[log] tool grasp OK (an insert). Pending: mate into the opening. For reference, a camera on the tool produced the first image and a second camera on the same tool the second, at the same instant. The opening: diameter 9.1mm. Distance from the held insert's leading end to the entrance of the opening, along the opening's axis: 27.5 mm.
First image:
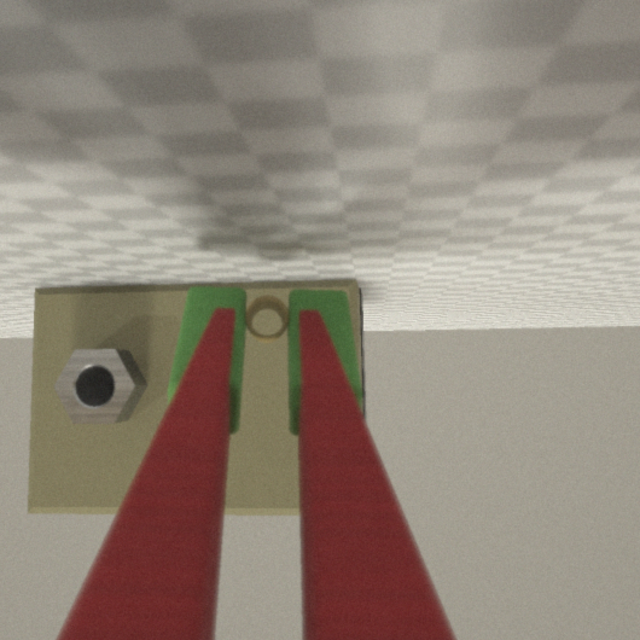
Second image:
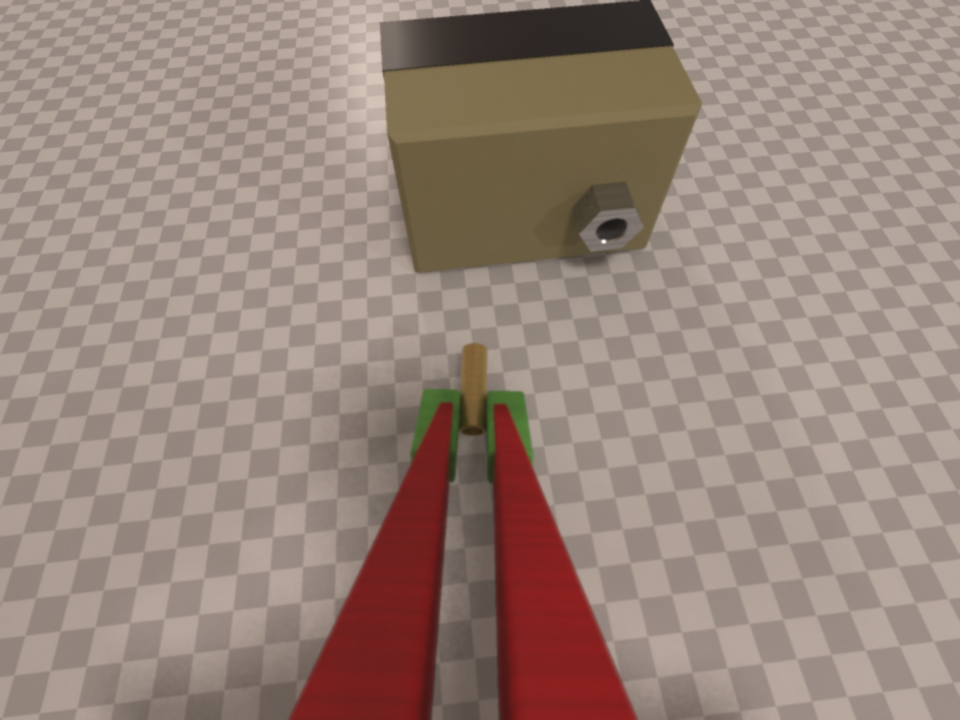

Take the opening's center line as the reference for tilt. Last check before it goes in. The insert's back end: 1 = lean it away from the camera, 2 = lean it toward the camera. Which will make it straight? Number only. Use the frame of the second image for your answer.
1
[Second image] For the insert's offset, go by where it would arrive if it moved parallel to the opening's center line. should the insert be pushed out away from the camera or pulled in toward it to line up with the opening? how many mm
pulled in toward the camera, 1.7 mm
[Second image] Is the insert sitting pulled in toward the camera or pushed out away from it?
Pushed out away from the camera, 1.7 mm.
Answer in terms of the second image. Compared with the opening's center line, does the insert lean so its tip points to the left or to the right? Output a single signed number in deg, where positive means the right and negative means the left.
7.5
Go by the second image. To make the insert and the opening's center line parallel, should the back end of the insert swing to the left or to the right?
Right
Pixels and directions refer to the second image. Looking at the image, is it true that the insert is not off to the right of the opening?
Yes
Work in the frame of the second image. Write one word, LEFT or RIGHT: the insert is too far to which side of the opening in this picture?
LEFT
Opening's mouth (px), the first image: [94, 386]
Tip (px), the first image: [266, 323]
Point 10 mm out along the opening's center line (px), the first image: [77, 387]
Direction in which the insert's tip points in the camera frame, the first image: [-0.01, 0.14, 0.99]
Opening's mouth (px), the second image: [611, 230]
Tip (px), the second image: [474, 349]
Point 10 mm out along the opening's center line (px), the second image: [620, 257]
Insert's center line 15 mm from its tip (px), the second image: [473, 398]
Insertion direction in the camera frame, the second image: [-0.12, -0.87, 0.48]
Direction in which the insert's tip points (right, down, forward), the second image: [0.02, -0.87, 0.50]
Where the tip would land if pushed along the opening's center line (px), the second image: [464, 272]
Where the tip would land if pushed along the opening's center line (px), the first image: [284, 330]
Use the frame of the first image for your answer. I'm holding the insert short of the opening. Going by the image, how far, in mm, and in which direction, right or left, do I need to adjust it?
43.0 mm, left
